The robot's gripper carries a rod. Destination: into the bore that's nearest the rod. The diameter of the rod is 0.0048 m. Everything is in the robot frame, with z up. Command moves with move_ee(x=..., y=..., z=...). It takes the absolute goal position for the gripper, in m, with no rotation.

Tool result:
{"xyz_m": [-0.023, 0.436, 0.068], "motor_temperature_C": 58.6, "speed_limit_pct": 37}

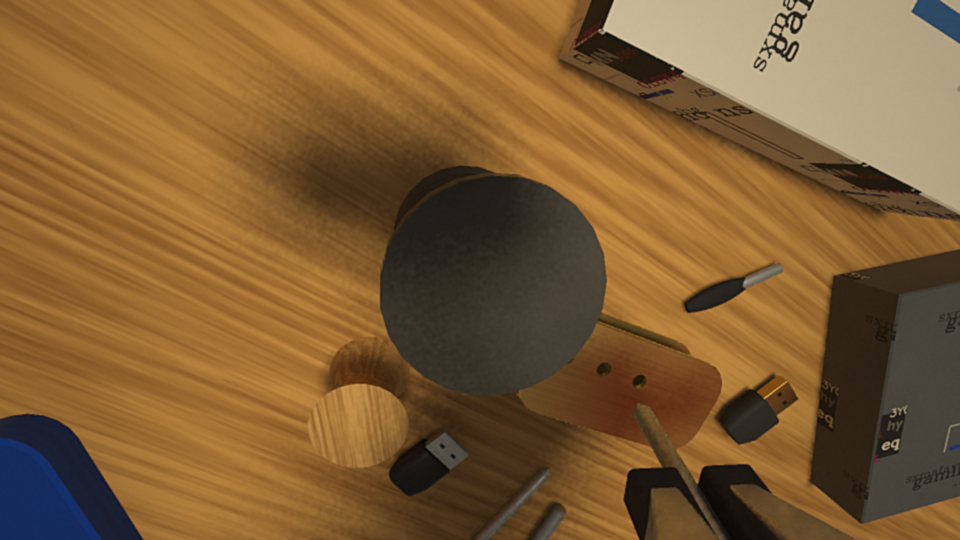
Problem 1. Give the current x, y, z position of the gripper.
[-0.023, 0.436, 0.068]
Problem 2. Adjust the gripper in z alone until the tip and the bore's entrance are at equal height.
move_ee(x=-0.023, y=0.436, z=0.044)
